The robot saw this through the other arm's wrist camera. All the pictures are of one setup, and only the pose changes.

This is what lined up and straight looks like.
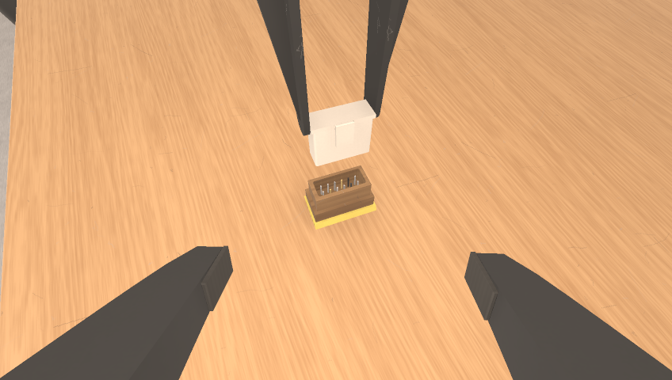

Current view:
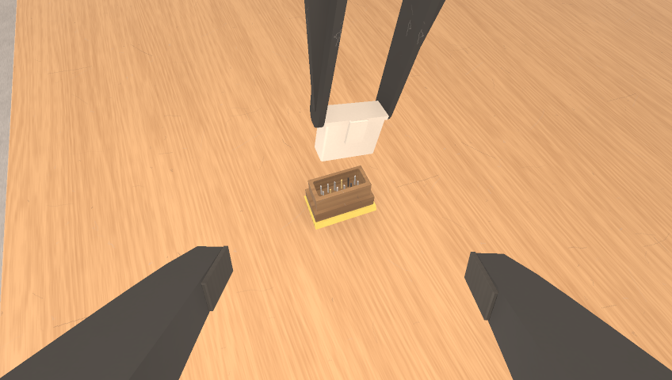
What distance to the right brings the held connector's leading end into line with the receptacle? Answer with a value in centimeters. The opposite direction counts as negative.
-0.23
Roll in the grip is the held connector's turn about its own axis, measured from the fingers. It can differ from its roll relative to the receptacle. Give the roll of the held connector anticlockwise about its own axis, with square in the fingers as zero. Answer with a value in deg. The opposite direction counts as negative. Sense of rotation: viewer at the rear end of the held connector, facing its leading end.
0
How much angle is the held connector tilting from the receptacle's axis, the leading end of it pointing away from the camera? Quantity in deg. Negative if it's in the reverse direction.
-2

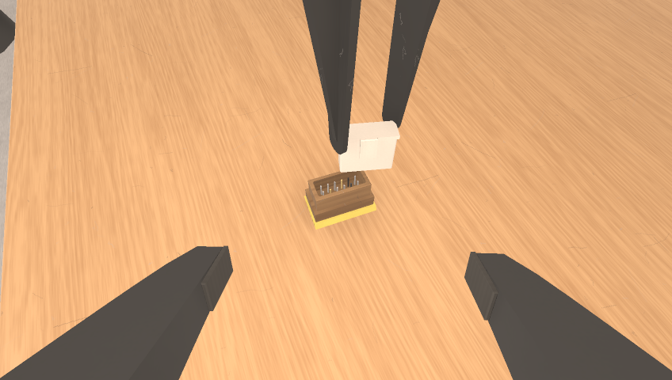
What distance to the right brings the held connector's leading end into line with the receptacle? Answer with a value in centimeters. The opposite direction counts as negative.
-1.35
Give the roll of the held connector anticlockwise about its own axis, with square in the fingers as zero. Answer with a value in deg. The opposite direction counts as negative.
-27
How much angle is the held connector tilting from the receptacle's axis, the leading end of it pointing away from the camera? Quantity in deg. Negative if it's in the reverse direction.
-1

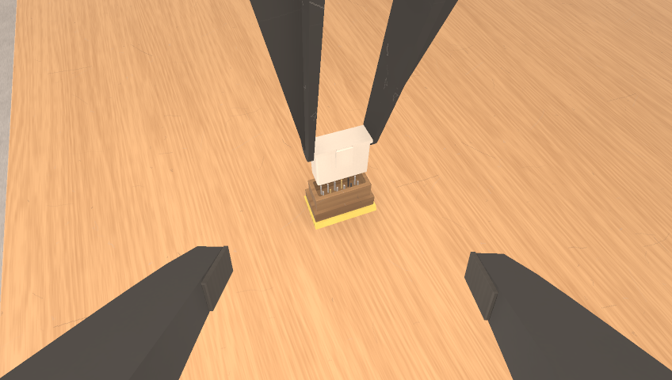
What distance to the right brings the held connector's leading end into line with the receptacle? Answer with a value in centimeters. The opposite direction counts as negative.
0.00
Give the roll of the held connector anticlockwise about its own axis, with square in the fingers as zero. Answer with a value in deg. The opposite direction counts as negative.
0
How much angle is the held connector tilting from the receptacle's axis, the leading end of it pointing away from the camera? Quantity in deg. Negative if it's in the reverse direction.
0

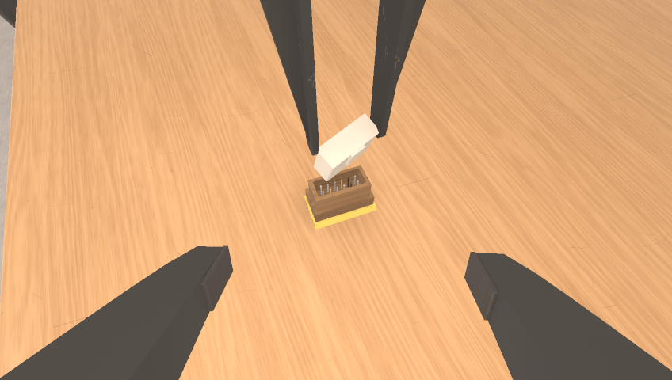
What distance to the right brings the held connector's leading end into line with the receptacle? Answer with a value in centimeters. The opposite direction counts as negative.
-0.02
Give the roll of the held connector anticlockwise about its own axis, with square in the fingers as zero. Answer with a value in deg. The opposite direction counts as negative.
22
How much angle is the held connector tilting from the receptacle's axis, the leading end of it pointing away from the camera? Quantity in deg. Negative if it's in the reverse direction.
22

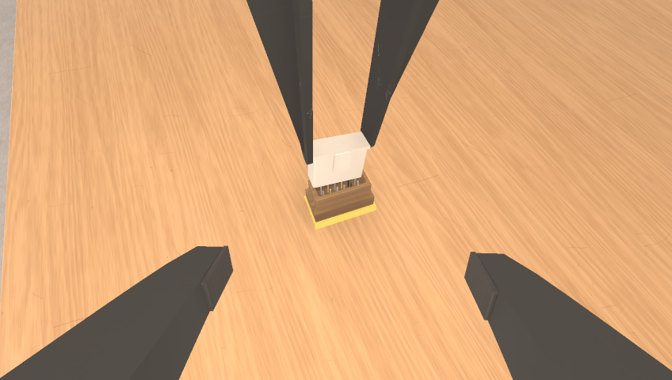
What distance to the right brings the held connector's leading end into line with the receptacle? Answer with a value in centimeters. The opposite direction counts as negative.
0.26
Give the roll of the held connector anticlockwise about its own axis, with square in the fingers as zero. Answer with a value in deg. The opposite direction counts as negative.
0
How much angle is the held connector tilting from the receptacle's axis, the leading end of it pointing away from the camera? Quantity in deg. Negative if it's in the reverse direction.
-2

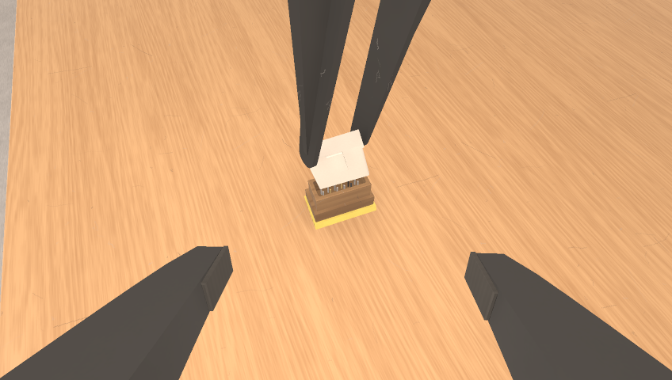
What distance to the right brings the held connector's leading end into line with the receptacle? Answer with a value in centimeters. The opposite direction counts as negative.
-0.20
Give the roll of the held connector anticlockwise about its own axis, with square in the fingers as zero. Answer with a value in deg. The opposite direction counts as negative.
-29
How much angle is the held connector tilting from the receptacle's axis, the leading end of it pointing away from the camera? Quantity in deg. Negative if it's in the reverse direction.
0

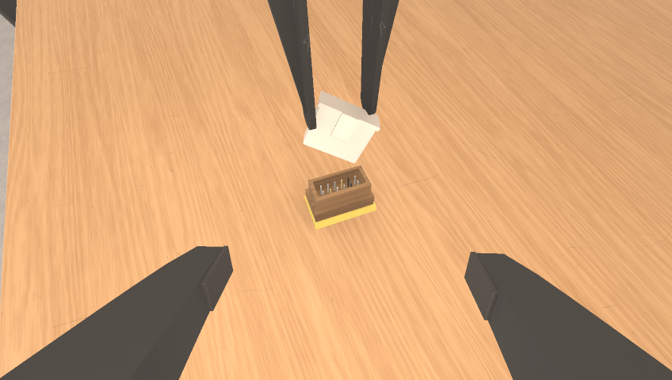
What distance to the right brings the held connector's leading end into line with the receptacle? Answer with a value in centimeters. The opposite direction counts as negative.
0.47
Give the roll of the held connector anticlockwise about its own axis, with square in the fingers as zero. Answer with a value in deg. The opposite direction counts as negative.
-24
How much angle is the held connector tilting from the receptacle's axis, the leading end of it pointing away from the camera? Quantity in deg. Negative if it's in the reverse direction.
-9
